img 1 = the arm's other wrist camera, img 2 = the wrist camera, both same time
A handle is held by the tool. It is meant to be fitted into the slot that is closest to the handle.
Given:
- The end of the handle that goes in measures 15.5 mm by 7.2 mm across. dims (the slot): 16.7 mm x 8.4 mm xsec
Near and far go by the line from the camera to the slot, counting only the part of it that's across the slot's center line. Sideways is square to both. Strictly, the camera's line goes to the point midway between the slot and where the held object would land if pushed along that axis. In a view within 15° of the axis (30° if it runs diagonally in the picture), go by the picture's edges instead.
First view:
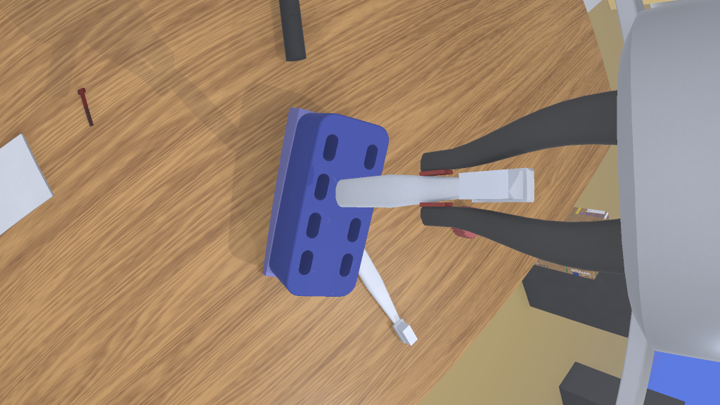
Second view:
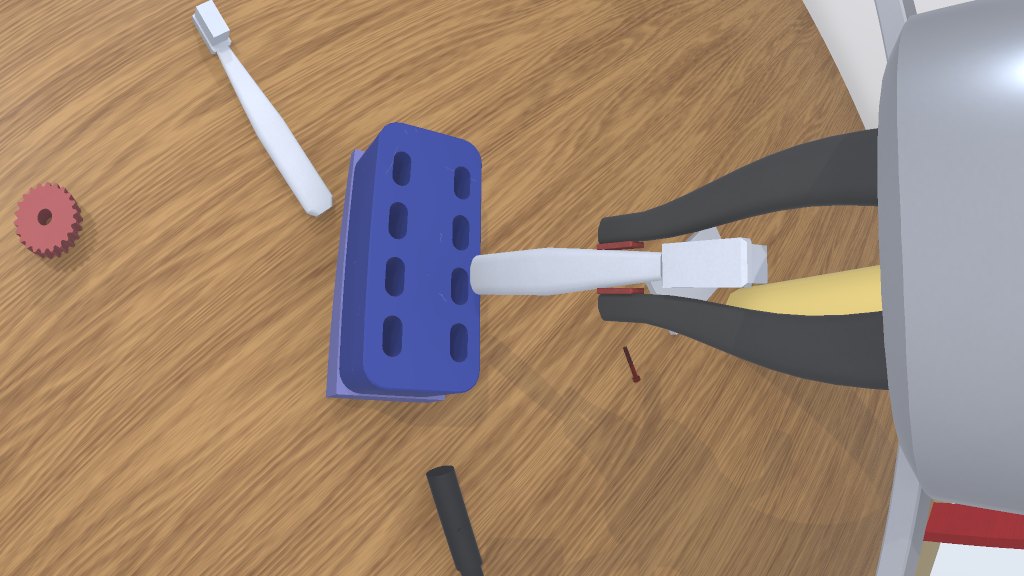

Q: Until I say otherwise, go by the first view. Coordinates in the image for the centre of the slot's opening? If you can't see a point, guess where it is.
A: (322,187)
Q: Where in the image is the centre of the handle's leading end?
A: (339,193)
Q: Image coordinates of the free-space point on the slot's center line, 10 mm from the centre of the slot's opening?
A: (329,189)
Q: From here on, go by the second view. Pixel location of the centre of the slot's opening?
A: (459,286)
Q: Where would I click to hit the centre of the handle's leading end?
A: (474,275)
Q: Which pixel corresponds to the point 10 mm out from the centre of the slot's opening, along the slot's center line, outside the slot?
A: (470,280)
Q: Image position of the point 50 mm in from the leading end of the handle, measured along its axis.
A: (548,271)
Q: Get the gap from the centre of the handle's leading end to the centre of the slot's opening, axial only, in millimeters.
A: 18.0 mm
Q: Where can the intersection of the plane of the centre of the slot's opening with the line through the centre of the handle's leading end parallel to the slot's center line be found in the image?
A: (454,284)
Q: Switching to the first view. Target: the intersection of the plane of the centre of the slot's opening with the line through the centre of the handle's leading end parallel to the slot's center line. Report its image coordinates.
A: (325,187)
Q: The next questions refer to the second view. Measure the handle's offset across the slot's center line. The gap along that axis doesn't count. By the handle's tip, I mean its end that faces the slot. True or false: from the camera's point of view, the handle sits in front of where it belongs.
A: True
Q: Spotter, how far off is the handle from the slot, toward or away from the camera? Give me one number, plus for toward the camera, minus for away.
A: +2.1 mm
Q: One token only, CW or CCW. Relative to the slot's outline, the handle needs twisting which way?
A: CW
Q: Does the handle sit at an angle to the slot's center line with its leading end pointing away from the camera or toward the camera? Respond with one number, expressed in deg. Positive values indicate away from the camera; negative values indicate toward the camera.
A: +6
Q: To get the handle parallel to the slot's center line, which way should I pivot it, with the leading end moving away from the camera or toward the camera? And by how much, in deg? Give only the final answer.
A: Toward, 6°
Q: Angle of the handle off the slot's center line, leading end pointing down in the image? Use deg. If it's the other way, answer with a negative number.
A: -11
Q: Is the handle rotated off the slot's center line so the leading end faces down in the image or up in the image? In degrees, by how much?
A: Up, 11°
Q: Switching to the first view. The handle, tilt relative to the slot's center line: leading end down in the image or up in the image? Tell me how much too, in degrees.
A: Down, 12°
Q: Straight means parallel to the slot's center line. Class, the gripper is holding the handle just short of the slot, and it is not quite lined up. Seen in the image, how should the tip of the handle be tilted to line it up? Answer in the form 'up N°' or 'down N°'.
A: up 12°
